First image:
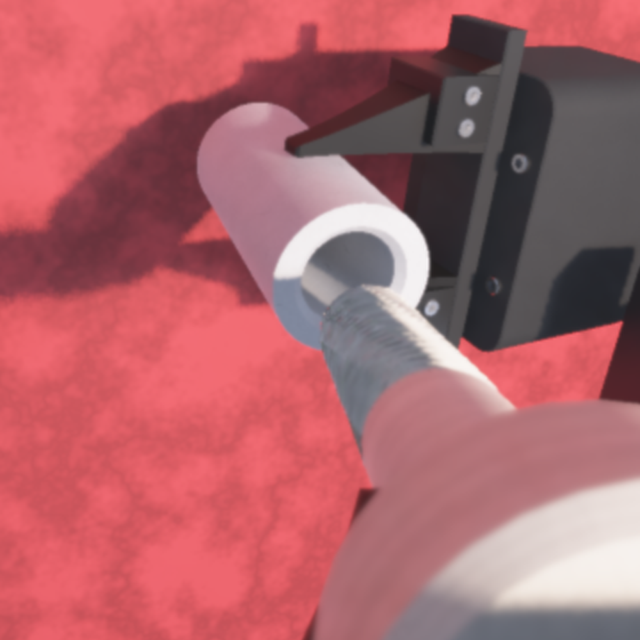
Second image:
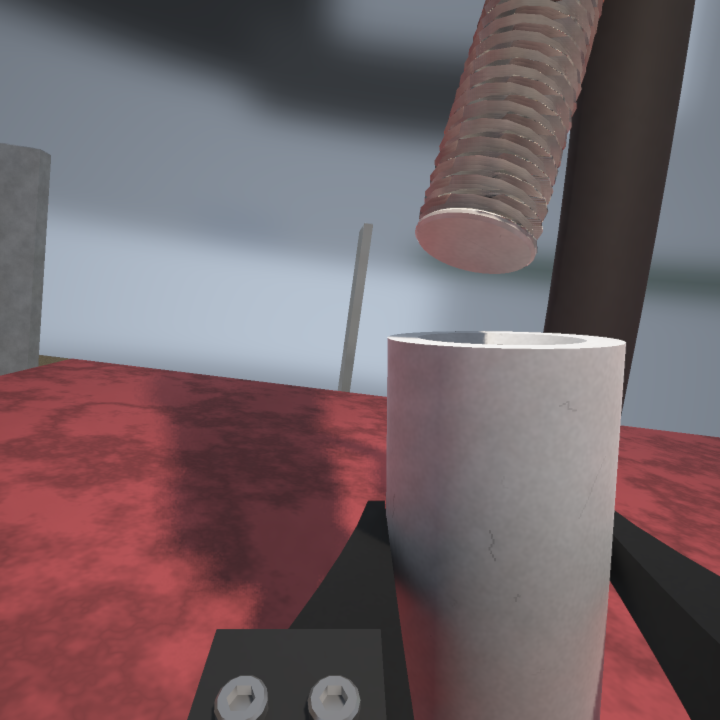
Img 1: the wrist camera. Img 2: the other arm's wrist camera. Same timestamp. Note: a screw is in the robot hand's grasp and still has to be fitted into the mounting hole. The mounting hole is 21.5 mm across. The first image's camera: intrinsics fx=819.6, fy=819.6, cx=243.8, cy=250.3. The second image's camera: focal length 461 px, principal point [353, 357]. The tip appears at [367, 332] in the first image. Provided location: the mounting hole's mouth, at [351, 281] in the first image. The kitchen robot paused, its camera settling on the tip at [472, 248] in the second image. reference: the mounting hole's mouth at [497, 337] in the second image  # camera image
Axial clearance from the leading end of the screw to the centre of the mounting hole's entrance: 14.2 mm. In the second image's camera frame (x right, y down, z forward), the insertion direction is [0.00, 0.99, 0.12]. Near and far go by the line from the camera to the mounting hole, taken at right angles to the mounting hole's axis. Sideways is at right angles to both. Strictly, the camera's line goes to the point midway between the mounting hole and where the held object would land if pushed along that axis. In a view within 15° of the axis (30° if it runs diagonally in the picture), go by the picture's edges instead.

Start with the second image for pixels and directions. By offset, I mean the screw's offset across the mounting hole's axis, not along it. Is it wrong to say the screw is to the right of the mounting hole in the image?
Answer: Yes
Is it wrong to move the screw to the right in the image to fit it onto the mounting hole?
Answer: No
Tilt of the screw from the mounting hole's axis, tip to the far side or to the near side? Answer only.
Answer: Near side
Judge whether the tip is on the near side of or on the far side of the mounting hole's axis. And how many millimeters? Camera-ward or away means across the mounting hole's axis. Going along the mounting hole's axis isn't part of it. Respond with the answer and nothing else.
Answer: 0 mm
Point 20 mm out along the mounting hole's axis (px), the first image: [390, 328]
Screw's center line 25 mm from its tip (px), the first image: [389, 365]
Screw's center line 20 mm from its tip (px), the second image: [503, 140]
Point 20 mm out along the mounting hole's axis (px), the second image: [502, 209]
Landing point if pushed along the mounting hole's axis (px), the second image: [469, 337]
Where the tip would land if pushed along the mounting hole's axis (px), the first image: [342, 298]
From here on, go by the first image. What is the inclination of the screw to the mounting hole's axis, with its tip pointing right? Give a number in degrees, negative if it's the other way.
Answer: 0.7
